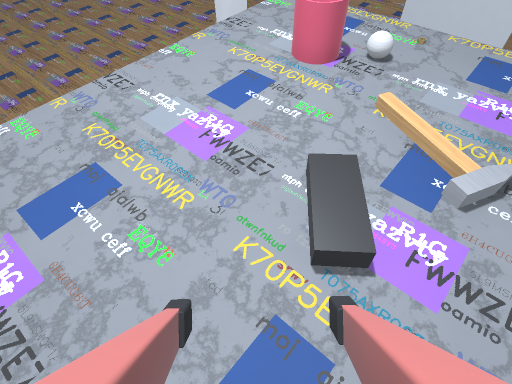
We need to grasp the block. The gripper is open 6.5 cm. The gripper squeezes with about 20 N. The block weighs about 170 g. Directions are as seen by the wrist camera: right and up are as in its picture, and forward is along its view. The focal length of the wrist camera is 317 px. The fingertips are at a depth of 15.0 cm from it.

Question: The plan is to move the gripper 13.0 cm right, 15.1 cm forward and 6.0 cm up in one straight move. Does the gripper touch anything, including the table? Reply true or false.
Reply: false
